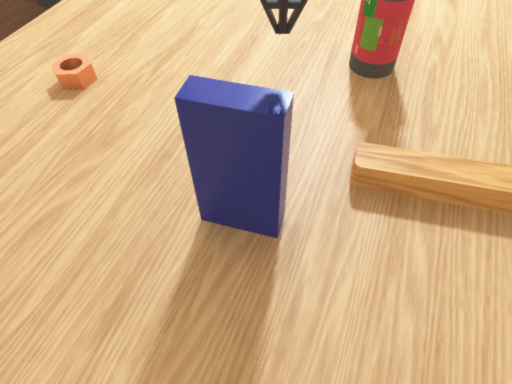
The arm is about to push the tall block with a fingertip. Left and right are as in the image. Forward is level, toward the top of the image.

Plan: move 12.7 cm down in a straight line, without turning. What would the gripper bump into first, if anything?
The tall block
